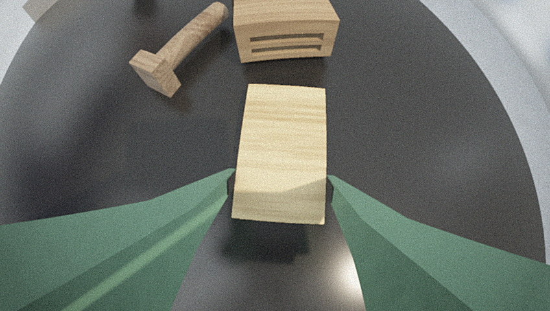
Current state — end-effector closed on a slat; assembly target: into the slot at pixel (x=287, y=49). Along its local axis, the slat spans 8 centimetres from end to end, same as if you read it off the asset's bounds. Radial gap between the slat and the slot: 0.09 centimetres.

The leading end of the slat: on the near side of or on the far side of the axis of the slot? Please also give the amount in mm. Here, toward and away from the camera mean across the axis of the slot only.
Far side, 3.0 mm
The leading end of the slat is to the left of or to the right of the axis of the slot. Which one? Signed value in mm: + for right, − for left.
-5.2
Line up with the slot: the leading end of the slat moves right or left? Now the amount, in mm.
Right, 5.2 mm
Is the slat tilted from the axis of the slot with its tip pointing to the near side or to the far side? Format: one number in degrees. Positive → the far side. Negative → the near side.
0
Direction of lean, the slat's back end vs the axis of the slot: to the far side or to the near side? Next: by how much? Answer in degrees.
0°
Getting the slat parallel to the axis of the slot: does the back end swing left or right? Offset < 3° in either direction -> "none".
Right
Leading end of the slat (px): [286, 87]
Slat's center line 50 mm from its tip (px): [281, 165]
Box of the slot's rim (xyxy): [251, 44, 321, 56]
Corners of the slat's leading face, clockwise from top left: [248, 83], [324, 88], [323, 93], [249, 88]
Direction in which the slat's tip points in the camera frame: [0.07, -0.96, 0.28]
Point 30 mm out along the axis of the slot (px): [294, 82]
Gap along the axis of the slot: 31.4 mm
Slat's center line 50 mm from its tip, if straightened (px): [299, 164]
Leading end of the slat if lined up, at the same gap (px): [294, 83]
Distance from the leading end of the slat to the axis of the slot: 6.0 mm
